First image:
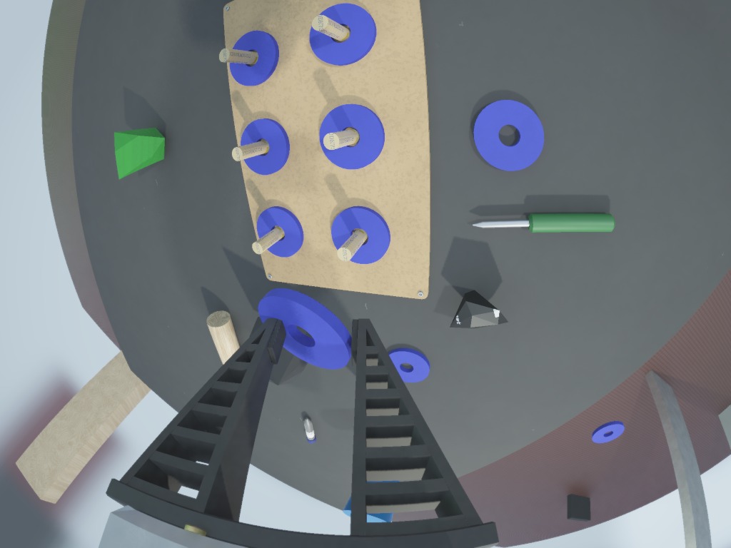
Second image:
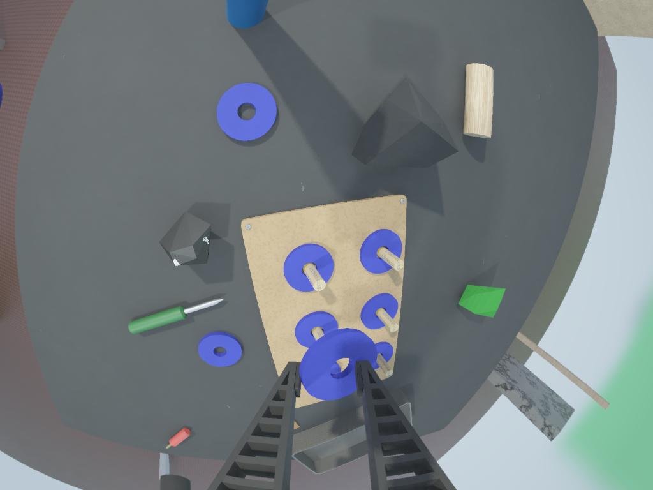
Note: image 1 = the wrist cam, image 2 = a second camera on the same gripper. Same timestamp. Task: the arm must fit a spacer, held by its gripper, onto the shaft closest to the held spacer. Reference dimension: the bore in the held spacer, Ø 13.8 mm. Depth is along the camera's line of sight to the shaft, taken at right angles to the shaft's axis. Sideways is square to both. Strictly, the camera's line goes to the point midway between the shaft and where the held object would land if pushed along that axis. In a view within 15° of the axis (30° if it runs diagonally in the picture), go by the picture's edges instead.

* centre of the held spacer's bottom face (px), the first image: [307, 327]
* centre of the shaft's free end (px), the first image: [344, 254]
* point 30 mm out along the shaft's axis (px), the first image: [324, 277]
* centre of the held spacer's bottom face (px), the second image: [337, 363]
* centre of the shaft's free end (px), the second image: [319, 285]
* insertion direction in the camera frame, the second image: [-0.32, -0.35, 0.88]
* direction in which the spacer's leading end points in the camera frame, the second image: [-0.41, -0.17, 0.90]
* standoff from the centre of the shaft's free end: 76 mm
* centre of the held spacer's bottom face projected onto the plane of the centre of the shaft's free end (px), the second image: [302, 294]
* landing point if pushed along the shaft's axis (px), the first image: [364, 250]
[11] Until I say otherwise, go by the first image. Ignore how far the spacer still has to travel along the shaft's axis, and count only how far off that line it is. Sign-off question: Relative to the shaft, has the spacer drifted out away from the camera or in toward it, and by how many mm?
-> In toward the camera, 12 mm
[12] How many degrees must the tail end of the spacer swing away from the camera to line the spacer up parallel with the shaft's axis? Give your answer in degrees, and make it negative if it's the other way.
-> -12
